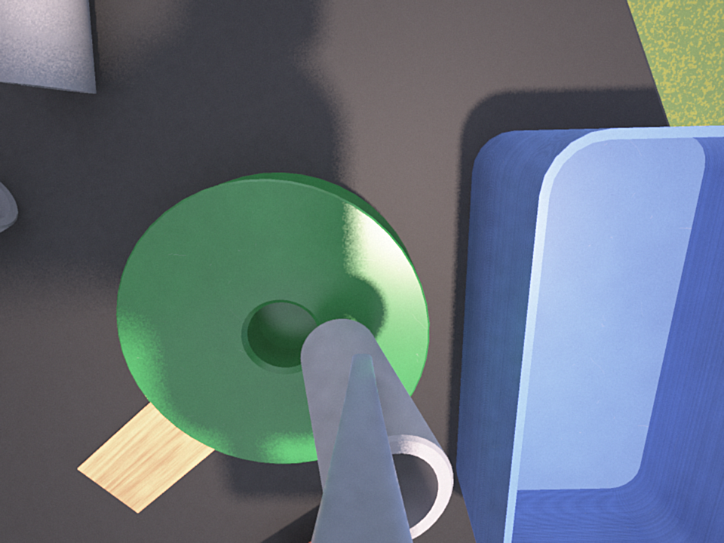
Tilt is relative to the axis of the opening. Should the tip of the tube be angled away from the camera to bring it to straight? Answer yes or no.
no
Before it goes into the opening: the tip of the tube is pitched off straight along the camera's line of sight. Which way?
Away from the lens
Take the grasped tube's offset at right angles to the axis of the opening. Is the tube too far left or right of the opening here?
right
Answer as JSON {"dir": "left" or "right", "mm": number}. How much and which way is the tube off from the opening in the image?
{"dir": "right", "mm": 22}
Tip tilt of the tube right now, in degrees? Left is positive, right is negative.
+11°
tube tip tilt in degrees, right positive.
-11
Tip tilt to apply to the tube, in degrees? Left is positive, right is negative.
-11°
